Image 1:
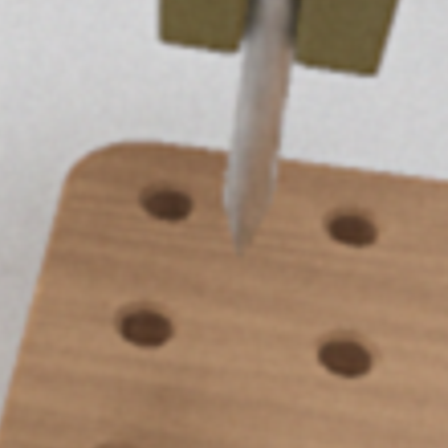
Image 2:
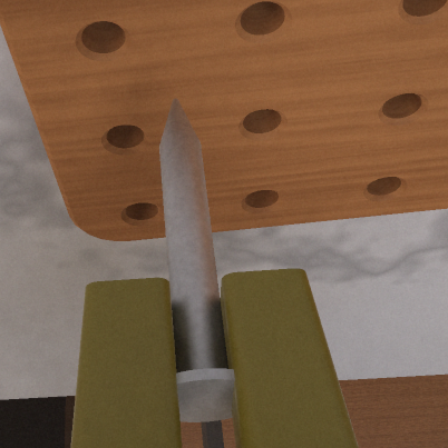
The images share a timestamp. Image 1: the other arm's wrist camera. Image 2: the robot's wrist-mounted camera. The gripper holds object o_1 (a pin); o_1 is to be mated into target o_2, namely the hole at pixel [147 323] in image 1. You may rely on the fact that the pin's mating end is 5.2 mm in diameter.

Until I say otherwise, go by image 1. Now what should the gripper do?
Move the pin 0.94 cm left and 0.05 cm away from the camera. Then slide it straight in.
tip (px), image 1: (239, 255)
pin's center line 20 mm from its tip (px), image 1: (260, 108)
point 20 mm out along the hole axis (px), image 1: (160, 189)
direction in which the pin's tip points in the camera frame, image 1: [-0.03, 0.78, 0.62]
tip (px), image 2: (175, 100)
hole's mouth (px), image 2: (103, 41)
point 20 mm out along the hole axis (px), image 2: (104, 151)
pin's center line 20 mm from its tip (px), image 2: (188, 231)
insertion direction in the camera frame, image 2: [-0.05, -0.75, 0.66]
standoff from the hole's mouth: 1.25 cm
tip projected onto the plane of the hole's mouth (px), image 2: (168, 35)
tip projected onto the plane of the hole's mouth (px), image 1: (228, 337)
